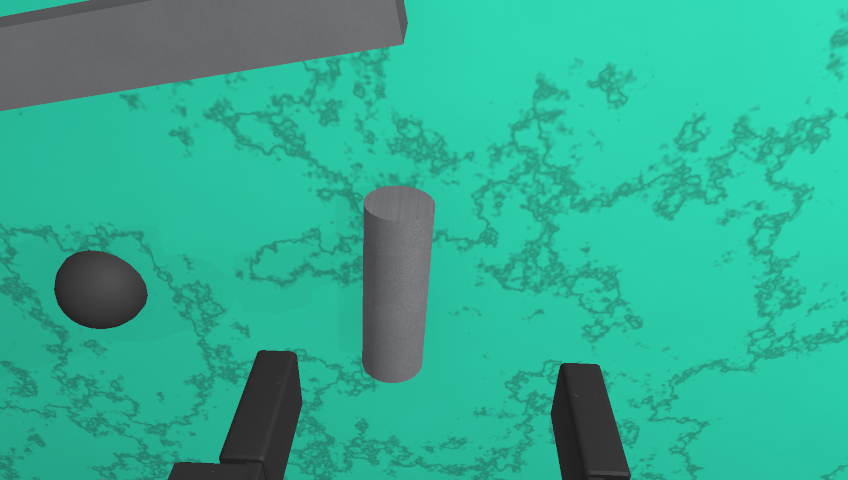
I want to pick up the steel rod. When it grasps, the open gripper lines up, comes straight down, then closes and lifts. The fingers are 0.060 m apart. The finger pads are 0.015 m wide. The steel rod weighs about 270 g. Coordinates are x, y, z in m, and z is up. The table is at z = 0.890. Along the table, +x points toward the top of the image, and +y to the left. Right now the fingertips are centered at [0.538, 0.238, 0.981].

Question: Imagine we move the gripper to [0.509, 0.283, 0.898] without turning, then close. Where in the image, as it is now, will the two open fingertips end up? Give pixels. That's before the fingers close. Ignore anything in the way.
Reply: [233, 267] and [393, 273]

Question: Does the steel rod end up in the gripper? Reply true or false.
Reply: false
